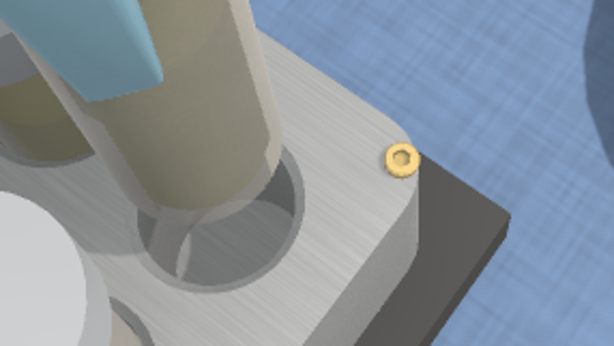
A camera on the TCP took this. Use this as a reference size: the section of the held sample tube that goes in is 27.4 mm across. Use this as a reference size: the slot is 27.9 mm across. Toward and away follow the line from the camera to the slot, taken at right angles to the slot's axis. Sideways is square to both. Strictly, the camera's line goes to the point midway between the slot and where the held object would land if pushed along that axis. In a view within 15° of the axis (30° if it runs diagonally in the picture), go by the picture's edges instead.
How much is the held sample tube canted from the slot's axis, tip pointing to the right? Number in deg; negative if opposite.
0.0
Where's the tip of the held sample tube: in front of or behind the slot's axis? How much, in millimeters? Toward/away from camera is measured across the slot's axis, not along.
behind, 2.1 mm
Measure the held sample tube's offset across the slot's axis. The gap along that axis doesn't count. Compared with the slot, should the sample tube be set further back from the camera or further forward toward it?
Further forward
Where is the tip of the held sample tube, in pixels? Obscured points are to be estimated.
(197, 143)
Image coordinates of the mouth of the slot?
(214, 203)
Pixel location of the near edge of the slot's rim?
(247, 272)
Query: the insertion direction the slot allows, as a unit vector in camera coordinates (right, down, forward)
[0.01, 0.48, 0.88]
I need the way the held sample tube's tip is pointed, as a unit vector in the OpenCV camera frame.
[0.01, 0.48, 0.88]
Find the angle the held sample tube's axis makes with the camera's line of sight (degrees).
24.0°
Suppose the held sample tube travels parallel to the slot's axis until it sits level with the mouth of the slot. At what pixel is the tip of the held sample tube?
(218, 188)
